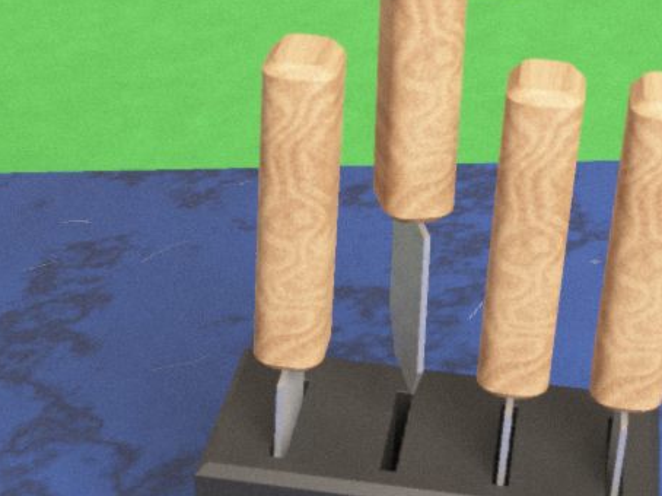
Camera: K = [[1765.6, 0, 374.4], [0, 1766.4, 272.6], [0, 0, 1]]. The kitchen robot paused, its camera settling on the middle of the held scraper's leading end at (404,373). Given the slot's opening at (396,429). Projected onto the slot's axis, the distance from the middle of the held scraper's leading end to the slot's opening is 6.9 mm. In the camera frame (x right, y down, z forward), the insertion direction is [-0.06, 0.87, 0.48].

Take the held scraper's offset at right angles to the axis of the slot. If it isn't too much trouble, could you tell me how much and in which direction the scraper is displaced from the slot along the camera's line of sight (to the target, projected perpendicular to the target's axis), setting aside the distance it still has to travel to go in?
9 mm away from the camera

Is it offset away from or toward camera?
Away

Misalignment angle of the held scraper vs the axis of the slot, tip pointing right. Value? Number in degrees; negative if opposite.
+1

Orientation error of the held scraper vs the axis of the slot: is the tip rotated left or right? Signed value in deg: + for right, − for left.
+1

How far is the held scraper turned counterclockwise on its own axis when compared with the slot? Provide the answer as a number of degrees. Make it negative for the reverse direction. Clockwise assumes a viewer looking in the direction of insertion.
+19

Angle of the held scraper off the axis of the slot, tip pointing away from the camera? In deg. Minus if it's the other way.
0

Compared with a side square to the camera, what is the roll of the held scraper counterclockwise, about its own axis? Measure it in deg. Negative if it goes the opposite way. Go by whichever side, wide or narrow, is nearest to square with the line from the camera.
+14

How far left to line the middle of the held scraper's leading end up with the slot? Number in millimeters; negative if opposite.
+1

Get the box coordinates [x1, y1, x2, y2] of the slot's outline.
[379, 390, 413, 471]

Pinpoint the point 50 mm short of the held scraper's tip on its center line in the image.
(415,135)

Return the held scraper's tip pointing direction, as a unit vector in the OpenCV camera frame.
[-0.03, 0.88, 0.48]

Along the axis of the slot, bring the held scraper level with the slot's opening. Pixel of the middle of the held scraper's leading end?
(401,403)
